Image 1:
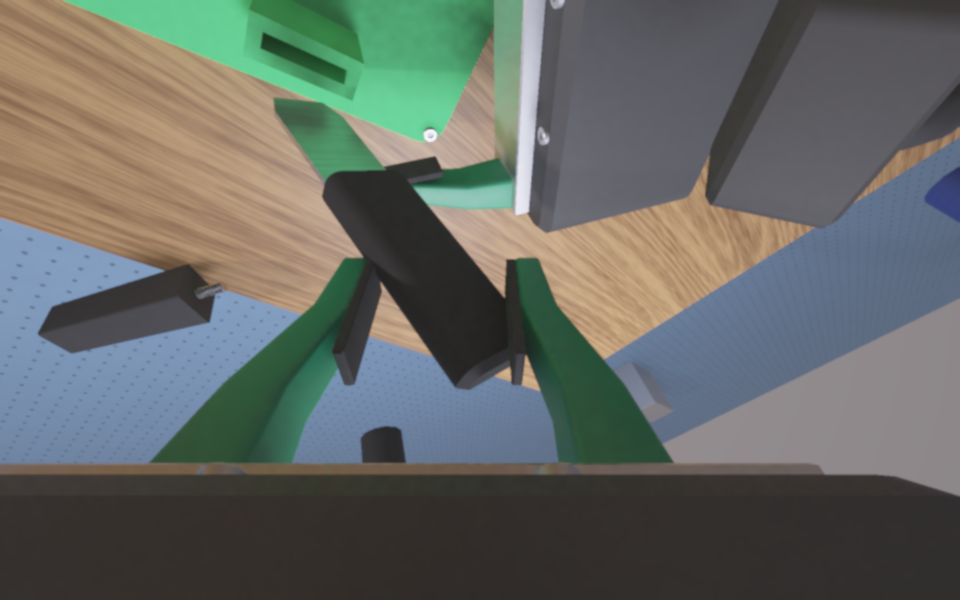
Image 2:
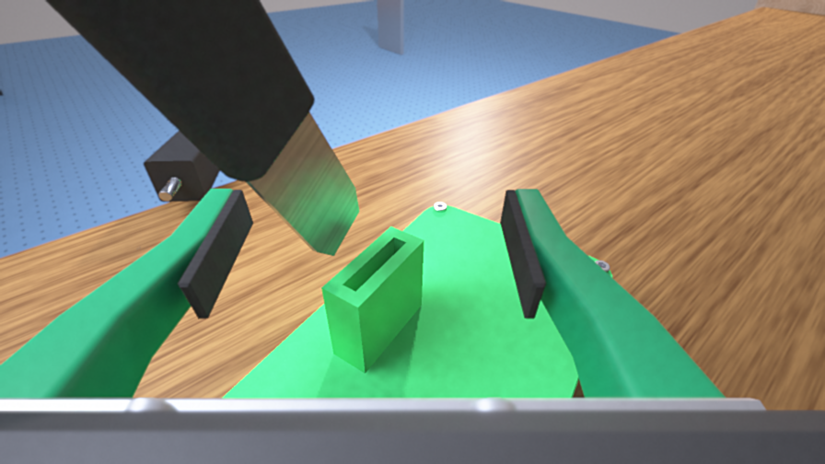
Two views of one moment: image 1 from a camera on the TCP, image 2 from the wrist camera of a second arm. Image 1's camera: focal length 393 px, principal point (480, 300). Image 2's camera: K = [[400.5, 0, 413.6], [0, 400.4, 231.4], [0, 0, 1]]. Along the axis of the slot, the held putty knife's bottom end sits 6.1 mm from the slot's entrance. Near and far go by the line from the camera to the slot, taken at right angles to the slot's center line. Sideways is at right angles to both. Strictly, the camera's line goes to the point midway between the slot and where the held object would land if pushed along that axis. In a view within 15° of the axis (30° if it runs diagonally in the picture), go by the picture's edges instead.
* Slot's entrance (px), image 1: (306, 60)
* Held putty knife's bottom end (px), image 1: (298, 101)
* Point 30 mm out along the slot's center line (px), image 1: (305, 103)
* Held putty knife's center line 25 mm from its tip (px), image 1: (337, 151)
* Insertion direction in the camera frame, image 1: [-0.27, -0.74, 0.62]
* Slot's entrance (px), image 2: (376, 262)
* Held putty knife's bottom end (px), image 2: (346, 232)
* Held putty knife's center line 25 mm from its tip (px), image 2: (305, 179)
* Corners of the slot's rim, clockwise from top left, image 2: (342, 284), (394, 237), (406, 242), (355, 291)
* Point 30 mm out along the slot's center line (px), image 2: (370, 168)
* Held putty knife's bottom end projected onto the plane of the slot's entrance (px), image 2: (348, 249)
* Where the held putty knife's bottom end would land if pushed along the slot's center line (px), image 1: (299, 92)
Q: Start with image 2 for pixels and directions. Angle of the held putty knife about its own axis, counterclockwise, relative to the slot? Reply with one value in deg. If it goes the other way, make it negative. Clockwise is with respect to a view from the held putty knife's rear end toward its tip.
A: 5
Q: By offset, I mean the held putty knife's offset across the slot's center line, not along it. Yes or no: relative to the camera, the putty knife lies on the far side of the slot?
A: Yes
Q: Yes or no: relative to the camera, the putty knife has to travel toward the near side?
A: Yes
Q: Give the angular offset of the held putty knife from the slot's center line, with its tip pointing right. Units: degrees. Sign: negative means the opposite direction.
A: 17
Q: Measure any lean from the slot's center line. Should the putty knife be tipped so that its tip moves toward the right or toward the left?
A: Its tip should move toward the left.
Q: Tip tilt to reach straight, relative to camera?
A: 19° toward the camera.
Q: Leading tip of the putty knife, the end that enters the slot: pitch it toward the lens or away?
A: Toward the lens
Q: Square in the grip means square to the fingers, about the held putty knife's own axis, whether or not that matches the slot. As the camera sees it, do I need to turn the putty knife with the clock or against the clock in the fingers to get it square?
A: against
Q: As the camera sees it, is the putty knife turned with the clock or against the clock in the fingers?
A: with
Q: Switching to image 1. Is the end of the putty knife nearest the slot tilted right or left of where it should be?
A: left
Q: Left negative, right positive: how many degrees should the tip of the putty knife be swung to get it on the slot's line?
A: 25°
